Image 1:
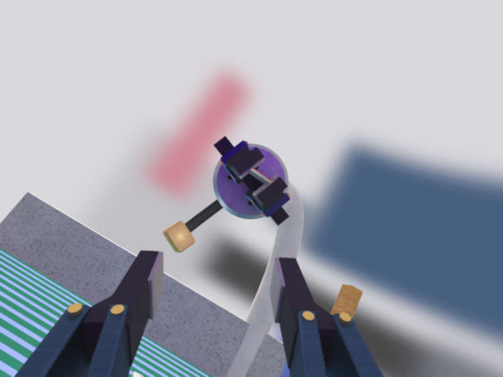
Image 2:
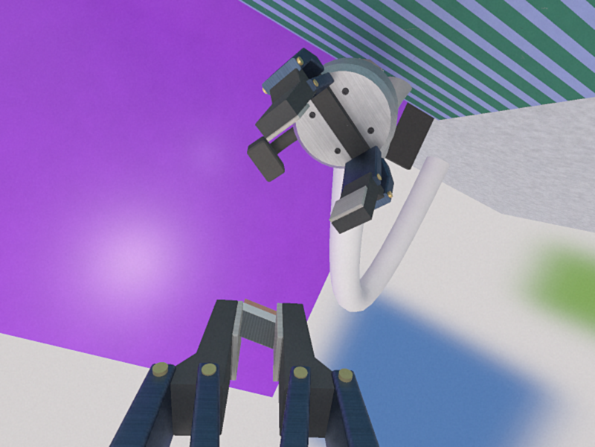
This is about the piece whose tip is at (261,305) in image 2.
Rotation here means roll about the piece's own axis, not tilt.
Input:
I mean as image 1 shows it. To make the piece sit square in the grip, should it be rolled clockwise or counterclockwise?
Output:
Clockwise
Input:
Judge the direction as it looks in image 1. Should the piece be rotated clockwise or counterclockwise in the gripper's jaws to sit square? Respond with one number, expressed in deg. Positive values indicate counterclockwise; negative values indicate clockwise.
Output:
-18.7
